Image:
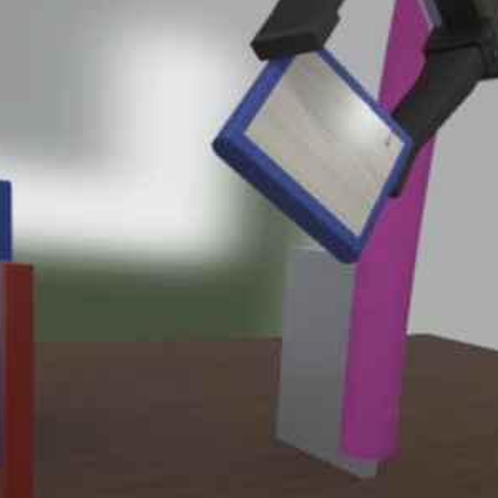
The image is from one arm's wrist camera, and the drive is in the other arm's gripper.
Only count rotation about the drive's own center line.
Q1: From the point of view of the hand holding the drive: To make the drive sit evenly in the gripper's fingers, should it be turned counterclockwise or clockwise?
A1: counterclockwise
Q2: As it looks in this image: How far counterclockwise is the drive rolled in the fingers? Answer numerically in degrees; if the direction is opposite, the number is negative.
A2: 22.5
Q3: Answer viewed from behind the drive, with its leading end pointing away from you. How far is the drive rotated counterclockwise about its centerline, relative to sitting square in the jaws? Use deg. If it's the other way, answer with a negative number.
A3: -22.5
